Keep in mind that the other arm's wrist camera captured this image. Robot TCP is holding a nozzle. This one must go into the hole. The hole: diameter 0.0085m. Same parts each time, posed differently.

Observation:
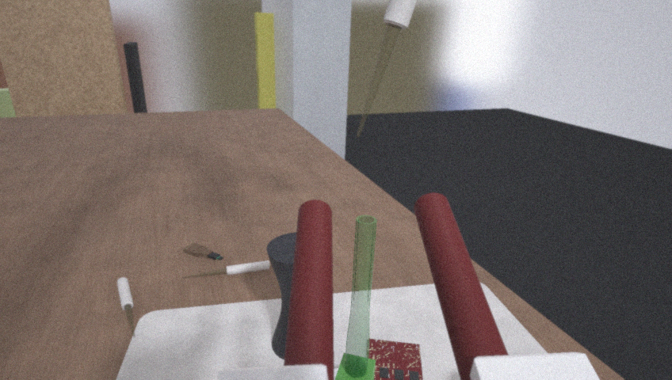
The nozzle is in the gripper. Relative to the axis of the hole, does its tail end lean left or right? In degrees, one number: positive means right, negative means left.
15
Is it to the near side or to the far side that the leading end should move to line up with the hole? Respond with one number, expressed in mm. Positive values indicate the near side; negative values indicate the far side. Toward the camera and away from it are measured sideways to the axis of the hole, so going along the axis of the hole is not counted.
0.2
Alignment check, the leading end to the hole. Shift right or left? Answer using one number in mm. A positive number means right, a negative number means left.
7.0
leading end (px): [357, 136]
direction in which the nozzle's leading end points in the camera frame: [-0.30, 0.91, 0.28]
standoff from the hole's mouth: 45.3 mm

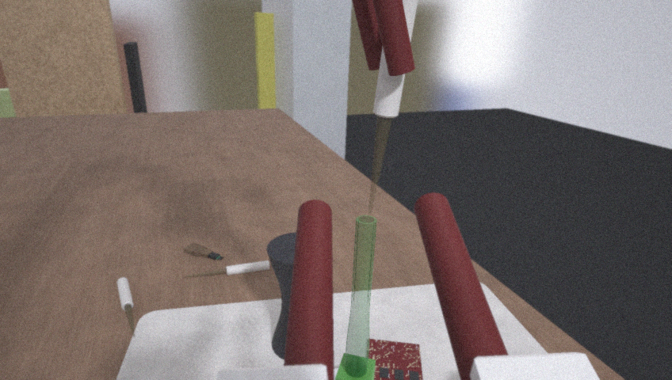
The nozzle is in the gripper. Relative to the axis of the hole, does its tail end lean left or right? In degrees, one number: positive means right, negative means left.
4
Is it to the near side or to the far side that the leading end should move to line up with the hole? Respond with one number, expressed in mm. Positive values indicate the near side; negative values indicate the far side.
-1.5
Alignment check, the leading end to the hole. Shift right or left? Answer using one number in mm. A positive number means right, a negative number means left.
-1.5
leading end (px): [369, 213]
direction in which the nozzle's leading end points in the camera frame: [-0.10, 0.90, 0.43]
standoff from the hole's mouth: 4.4 mm

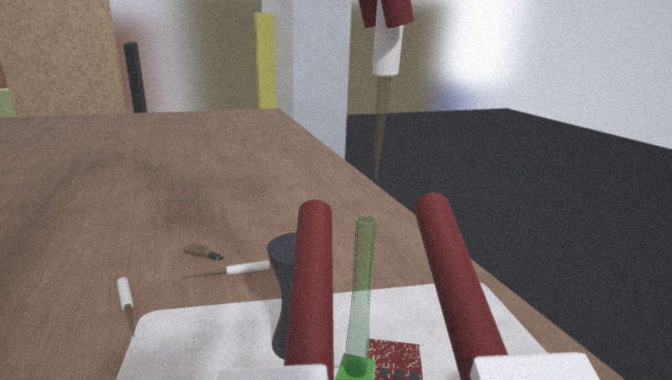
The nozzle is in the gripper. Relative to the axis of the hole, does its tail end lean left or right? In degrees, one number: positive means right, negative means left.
1
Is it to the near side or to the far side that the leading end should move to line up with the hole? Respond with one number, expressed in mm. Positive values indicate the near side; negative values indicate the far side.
1.1
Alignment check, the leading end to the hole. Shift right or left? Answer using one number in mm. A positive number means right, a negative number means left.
-3.2
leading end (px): [375, 179]
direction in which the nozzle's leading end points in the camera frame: [-0.03, 0.87, 0.49]
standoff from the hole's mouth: 23.1 mm

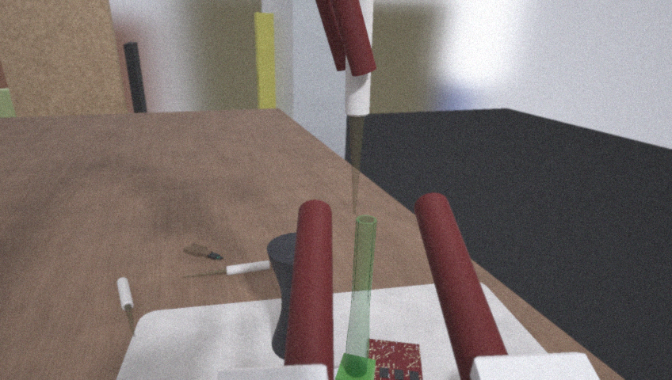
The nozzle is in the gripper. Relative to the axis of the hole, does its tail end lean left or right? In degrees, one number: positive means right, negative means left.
-2
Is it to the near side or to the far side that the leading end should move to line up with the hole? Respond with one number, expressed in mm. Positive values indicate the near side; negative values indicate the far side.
0.4
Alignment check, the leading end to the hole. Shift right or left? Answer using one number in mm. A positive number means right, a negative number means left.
6.6
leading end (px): [354, 213]
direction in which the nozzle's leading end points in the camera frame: [-0.01, 0.92, 0.38]
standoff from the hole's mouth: 2.9 mm

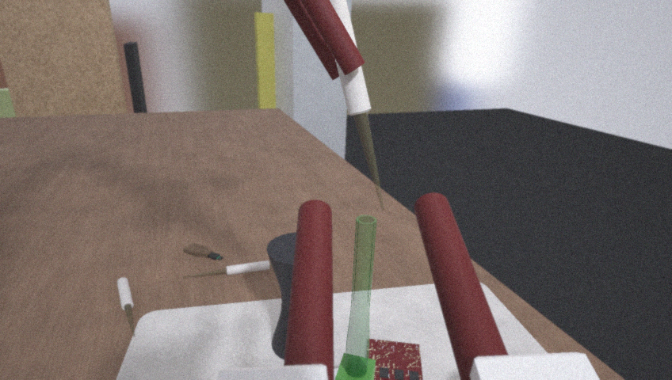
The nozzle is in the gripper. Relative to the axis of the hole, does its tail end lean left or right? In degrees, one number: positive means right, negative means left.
-17
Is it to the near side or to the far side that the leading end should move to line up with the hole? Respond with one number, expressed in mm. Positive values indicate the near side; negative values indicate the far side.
4.7
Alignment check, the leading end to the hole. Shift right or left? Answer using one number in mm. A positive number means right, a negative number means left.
-8.6
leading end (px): [383, 209]
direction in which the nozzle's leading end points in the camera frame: [0.25, 0.94, 0.23]
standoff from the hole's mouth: 4.3 mm

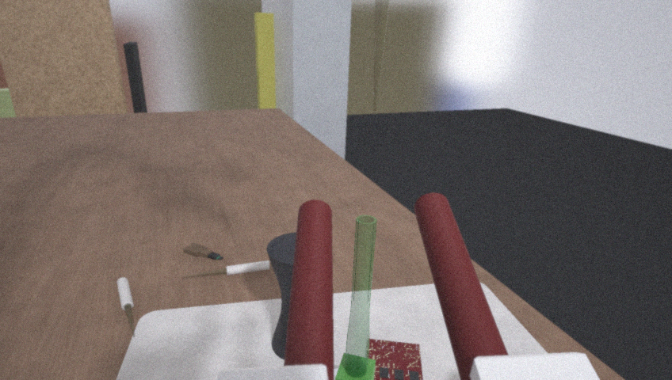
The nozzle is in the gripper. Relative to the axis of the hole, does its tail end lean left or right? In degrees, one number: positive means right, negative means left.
0
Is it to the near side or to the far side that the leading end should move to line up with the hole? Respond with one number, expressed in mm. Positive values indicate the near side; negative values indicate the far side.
5.3
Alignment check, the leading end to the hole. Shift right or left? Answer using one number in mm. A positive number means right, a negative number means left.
-0.3
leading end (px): [374, 110]
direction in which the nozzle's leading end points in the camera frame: [-0.03, 0.93, 0.37]
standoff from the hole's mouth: 57.6 mm

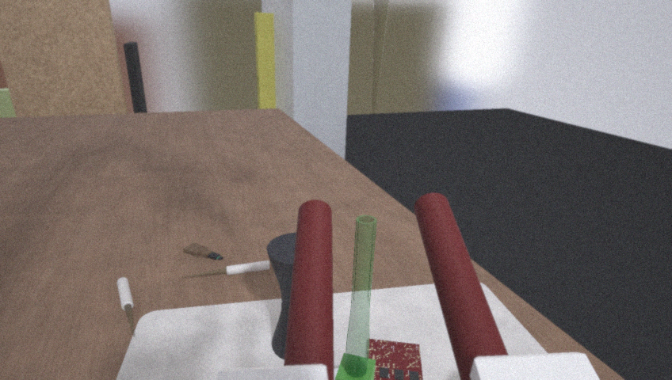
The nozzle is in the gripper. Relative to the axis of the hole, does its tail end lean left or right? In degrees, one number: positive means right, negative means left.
0
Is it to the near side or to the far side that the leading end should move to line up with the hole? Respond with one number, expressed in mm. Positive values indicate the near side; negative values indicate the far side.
0.0
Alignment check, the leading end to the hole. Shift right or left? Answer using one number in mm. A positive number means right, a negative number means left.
0.0
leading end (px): [373, 113]
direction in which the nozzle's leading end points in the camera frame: [-0.03, 0.93, 0.37]
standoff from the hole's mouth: 57.1 mm

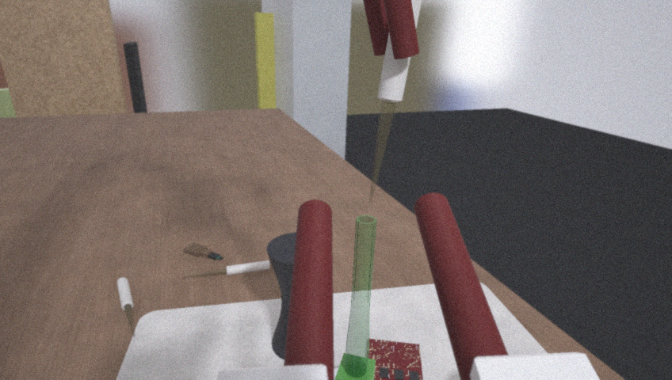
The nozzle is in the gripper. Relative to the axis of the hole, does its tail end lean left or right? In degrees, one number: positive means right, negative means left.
6
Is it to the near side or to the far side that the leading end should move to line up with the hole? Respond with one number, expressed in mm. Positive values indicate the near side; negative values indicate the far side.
-0.9
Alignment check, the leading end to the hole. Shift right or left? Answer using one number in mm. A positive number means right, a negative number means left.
-1.5
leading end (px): [370, 202]
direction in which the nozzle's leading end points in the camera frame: [-0.14, 0.93, 0.34]
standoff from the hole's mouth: 10.5 mm
